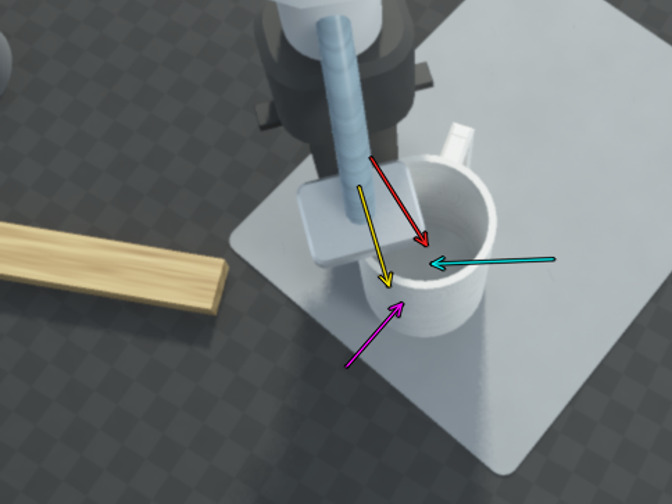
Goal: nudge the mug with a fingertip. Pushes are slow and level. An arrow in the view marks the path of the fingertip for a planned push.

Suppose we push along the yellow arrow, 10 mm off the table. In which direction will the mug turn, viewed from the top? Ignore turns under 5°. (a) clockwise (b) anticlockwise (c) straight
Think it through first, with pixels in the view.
The push goes from (359, 186) to (388, 285).
In the view, it goes mostly down.
The center of mass is at (428, 245). Projected to the push's height, it's at (427, 263).
The push's line passes left of the center of mass.
Pushing down, left of the center of mass, turns it counterclockwise.
Answer: b
